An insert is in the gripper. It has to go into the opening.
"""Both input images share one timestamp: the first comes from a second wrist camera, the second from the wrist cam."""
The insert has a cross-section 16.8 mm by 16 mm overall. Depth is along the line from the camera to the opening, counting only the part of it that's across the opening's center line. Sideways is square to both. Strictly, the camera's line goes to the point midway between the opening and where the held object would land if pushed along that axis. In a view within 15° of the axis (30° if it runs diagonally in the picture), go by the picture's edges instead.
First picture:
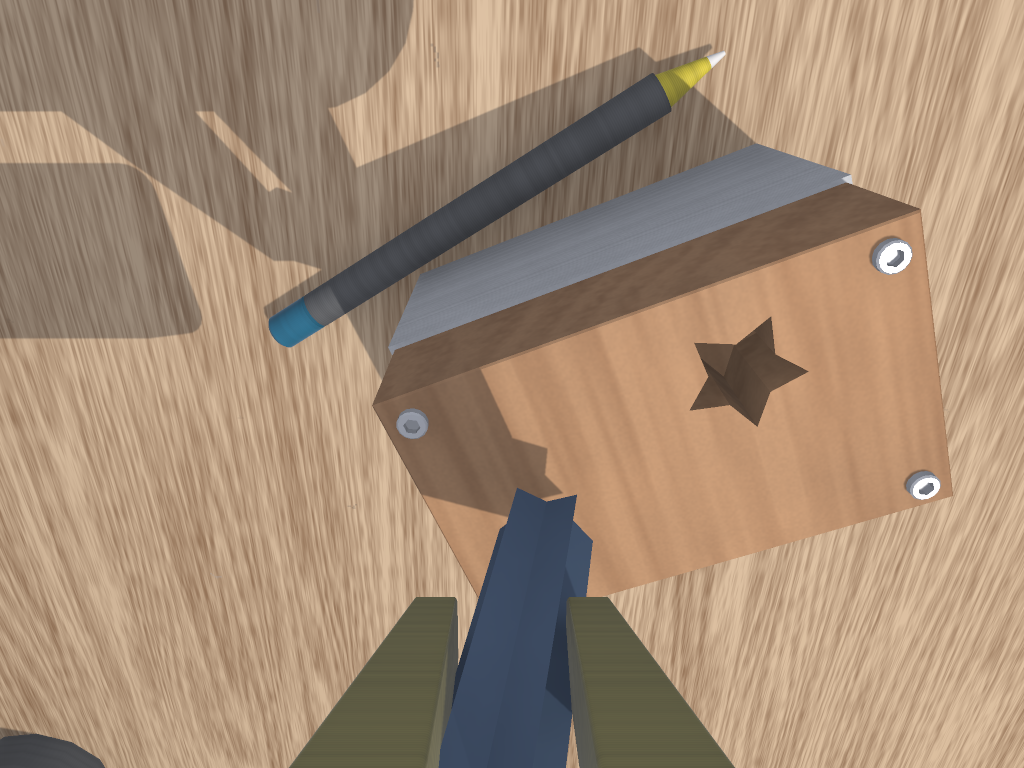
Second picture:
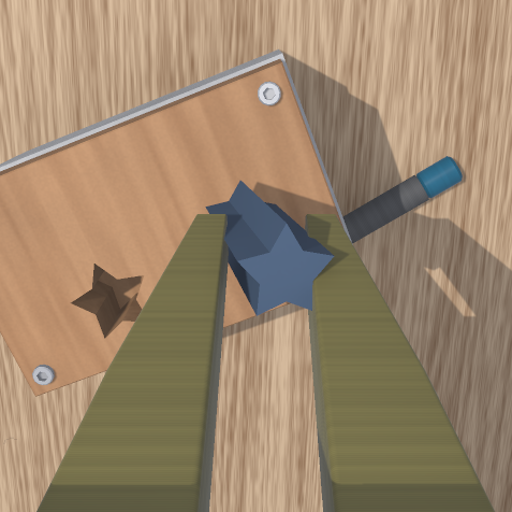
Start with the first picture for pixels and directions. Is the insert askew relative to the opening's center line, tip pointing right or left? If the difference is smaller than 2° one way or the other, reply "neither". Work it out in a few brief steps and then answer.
Tip at (546, 523)
30 mm back along its center line: (514, 668)
If it were straight, that would be at (556, 663)
The difference has a component of 41.4 px left
At about 7.15 px/mm, that's 41.4 / 7.15 = 5.8 mm
Its rear end leans asin(5.8 / 30) = 11° that way, so its tip points right
=> right
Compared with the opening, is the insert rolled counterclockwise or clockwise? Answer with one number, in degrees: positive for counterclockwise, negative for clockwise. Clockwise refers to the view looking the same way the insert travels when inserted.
-21
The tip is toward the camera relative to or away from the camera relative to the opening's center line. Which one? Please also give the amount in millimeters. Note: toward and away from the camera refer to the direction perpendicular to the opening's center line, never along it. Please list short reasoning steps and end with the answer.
The first picture: tip at (546, 523), opening at (743, 374)
The second picture: tip at (240, 216), opening at (112, 300)
Let g be the gap along the axis, d the offset away from the first picture's camera, and s the offset to the right in the first picture
s ≈ -40.4 mm
In the first picture it looks 2.6 mm out along the axis: 0.52 g + 0.81 d + 0.28 s = 2.6
In the second picture it looks -31.5 mm out along the axis: 0.41 g - 0.57 d + 0.71 s = -31.5
Solving: g = 9.0 mm, d = 11.4 mm
=> 11.4 mm away
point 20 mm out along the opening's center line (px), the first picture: (787, 434)
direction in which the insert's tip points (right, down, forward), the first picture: [0.19, -0.48, 0.86]
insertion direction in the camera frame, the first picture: [0.00, -0.44, 0.90]
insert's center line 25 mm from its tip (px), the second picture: (259, 240)
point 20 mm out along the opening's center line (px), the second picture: (94, 332)
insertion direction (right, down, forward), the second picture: [-0.01, -0.30, 0.95]
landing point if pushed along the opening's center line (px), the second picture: (242, 207)
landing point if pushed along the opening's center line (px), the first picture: (543, 493)
